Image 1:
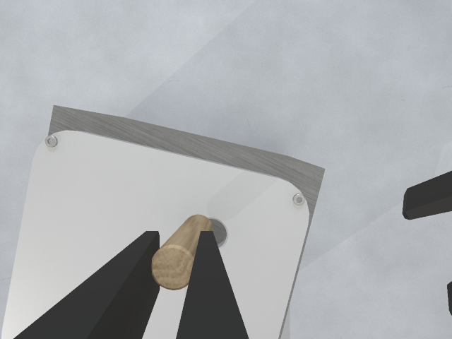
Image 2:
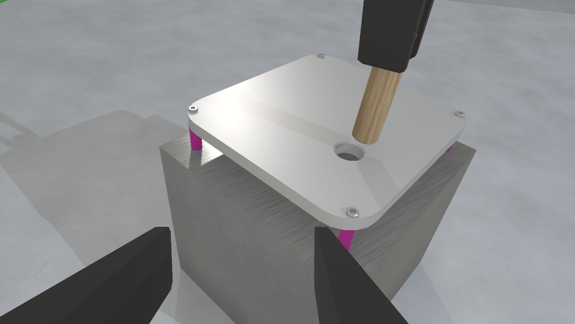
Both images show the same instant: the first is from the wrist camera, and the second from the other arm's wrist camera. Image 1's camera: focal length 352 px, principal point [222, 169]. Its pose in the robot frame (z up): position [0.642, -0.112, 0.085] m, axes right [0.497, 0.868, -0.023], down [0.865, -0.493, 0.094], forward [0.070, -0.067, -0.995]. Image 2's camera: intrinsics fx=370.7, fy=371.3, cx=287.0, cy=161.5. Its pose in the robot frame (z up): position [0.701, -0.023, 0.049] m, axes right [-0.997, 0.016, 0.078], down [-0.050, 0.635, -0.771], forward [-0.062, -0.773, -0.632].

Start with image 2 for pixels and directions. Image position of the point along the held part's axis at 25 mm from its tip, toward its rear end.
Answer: [385, 76]
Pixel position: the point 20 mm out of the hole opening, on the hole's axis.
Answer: [359, 105]
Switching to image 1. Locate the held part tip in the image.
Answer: [198, 229]
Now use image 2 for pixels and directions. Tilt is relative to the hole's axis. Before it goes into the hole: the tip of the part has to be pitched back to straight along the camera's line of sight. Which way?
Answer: Away from the lens
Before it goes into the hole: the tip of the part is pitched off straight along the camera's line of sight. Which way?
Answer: Toward the lens
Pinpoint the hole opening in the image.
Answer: [349, 150]
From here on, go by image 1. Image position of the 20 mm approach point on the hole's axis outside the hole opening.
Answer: [206, 253]
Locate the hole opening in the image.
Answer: [210, 235]
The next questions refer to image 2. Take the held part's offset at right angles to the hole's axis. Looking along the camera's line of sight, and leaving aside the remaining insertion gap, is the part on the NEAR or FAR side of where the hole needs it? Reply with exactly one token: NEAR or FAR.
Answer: FAR
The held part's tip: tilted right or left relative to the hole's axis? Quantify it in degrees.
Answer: Left, 4°
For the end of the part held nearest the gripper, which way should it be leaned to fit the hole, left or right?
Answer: left
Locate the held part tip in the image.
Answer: [364, 137]
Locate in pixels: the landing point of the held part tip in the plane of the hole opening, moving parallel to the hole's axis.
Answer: [361, 148]
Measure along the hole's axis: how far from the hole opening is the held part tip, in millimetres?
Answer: 5.6 mm
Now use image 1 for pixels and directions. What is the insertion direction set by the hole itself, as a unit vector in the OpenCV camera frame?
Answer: [0.02, -0.09, 1.00]
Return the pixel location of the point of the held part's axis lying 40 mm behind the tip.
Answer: [173, 266]
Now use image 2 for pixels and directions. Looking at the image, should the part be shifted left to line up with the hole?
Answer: Yes
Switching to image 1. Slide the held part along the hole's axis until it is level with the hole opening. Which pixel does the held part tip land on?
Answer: [199, 224]
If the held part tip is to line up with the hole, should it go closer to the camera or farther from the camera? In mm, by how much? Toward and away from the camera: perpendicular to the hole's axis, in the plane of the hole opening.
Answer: Farther, 2.4 mm
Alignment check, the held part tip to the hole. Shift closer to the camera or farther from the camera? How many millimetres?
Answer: Farther, 2.4 mm
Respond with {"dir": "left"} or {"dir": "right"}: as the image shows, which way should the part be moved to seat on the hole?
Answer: {"dir": "right"}
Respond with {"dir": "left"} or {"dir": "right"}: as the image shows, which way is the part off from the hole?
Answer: {"dir": "left"}
